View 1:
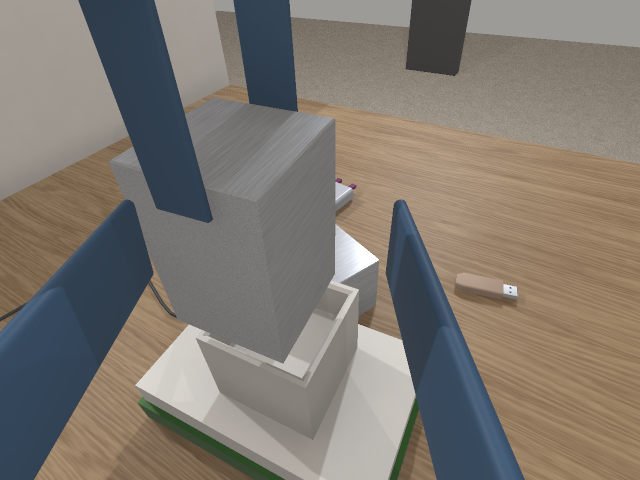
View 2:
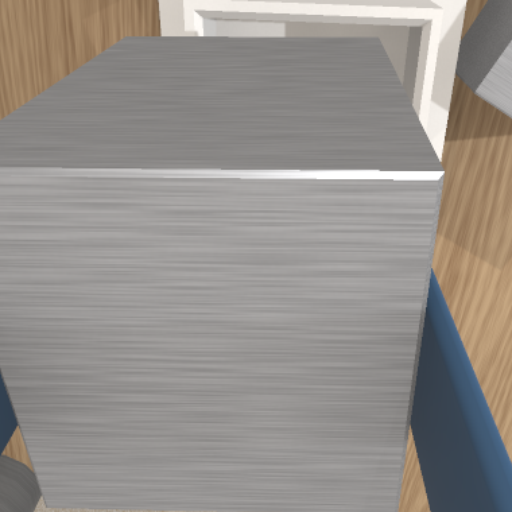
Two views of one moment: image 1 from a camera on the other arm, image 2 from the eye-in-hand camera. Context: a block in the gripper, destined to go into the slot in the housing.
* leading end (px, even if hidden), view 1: (260,296)
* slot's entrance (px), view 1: (280,312)
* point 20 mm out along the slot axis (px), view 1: (276,289)
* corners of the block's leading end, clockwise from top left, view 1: (243,246), (333,275), (282,362), (180,320)
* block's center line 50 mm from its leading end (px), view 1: (245,219)
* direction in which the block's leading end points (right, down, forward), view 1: [0.03, 0.75, 0.66]
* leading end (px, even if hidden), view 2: (256,159)
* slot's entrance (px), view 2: (307,135)
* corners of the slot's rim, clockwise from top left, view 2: (201,18), (423,27), (396,232), (210,224)
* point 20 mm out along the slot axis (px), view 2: (306,156)
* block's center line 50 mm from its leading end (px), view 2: (235,249)
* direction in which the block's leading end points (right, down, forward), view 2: [0.03, -0.56, 0.83]
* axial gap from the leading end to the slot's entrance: 2.73 cm
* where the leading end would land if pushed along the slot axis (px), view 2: (264,130)
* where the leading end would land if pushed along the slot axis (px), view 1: (267,328)
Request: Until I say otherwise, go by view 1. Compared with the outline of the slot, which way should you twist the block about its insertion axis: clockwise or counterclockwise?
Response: Twist it clockwise.
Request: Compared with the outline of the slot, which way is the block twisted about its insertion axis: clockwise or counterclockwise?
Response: It's twisted counterclockwise.
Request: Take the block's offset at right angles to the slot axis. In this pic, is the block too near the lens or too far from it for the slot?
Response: Too near
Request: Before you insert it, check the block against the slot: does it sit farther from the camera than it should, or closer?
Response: Closer
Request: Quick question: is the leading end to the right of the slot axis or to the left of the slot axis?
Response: left
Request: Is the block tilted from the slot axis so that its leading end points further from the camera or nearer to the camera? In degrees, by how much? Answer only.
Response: further, 1°
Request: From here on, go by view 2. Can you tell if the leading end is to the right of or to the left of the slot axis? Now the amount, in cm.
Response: left, 1.26 cm
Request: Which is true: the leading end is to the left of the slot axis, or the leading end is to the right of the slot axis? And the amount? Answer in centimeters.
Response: left, 1.26 cm
